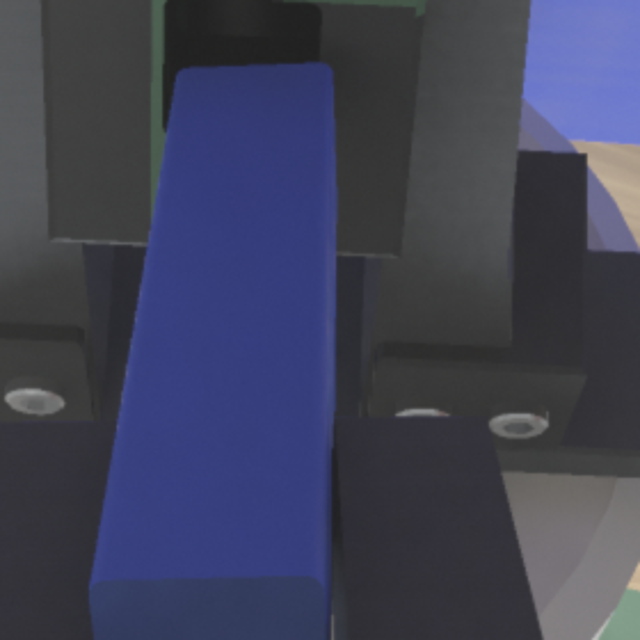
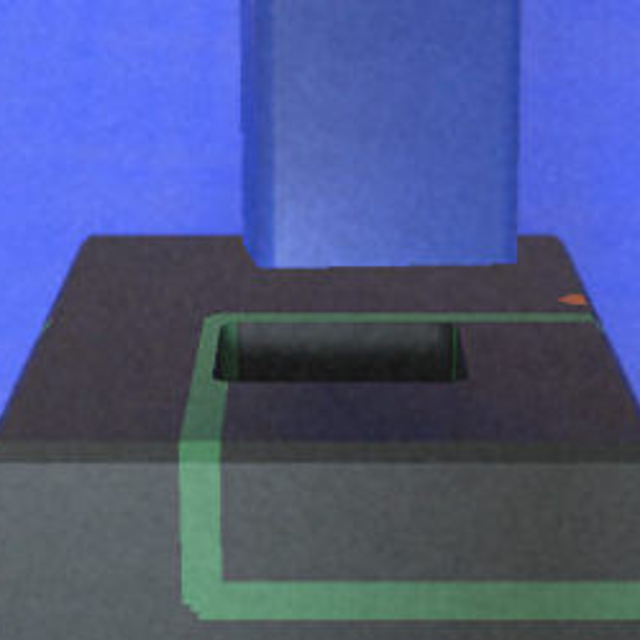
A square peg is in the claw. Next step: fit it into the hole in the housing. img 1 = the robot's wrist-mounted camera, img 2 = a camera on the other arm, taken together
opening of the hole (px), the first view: (240, 72)
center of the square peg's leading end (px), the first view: (257, 139)
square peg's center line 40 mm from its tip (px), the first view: (225, 516)
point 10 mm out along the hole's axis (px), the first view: (233, 157)
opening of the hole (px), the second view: (339, 350)
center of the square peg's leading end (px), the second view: (374, 252)
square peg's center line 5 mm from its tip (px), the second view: (374, 110)
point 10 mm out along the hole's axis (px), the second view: (340, 79)
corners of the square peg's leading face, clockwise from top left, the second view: (241, 241), (479, 237), (520, 263), (257, 267)
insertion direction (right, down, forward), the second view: [0.00, 0.93, 0.38]
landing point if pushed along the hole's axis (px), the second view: (373, 364)
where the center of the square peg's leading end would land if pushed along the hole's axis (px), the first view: (260, 104)
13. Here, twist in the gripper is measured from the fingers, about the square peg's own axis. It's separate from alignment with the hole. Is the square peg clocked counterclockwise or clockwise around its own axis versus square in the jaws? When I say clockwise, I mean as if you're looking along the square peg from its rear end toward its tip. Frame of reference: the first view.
counterclockwise
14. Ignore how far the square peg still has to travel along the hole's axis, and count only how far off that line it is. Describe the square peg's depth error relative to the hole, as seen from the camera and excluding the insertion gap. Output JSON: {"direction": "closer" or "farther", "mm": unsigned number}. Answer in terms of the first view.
{"direction": "farther", "mm": 2.0}
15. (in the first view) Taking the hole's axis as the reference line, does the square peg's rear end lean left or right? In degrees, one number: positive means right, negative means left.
0
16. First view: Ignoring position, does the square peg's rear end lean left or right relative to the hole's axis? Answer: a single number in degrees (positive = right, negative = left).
0
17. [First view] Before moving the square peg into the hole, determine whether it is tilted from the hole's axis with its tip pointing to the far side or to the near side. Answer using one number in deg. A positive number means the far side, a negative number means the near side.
6
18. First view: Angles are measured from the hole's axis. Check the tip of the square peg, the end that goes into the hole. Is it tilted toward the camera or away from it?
Away from it
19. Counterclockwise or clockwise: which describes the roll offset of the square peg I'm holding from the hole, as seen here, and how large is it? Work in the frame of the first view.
Counterclockwise, 5°.
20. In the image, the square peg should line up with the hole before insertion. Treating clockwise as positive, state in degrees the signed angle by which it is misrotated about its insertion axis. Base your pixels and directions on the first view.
-5°
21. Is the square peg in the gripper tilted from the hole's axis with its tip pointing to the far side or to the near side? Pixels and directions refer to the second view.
near side
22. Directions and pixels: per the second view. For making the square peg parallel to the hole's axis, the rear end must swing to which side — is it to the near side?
yes
